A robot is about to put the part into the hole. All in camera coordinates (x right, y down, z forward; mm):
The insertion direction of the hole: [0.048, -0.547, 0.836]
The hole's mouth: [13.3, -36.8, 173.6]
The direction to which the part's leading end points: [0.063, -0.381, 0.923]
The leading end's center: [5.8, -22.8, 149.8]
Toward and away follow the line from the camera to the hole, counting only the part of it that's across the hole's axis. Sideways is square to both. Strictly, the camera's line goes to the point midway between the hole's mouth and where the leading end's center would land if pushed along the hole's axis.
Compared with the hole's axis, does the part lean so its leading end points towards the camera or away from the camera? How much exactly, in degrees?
away, 10.8°
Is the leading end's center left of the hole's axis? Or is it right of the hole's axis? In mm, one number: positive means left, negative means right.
+6
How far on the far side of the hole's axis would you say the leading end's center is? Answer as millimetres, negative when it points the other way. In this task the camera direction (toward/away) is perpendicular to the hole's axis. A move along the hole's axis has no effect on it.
-2
